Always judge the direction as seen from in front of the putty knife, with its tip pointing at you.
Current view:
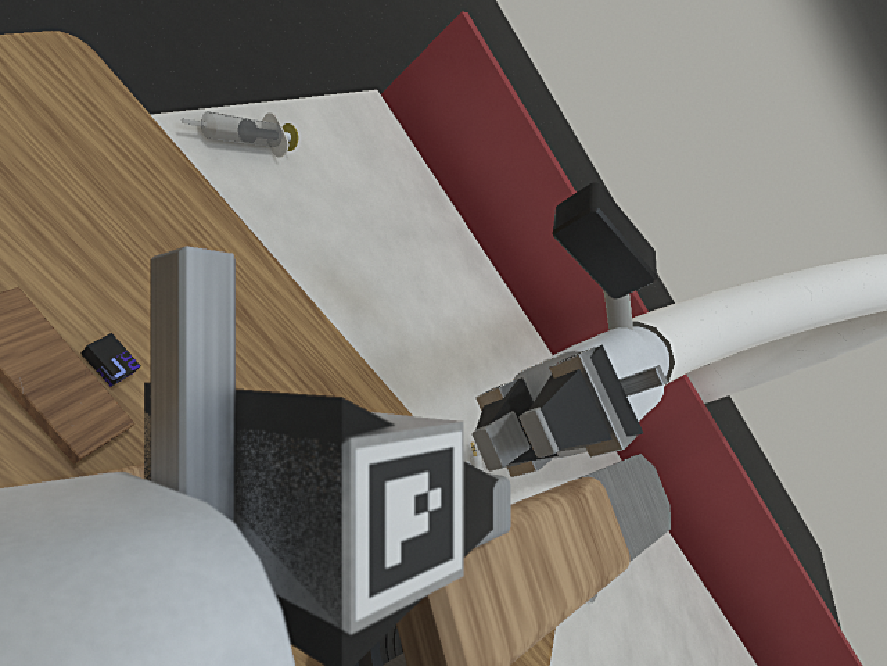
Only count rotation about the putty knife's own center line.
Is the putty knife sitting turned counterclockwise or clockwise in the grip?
clockwise
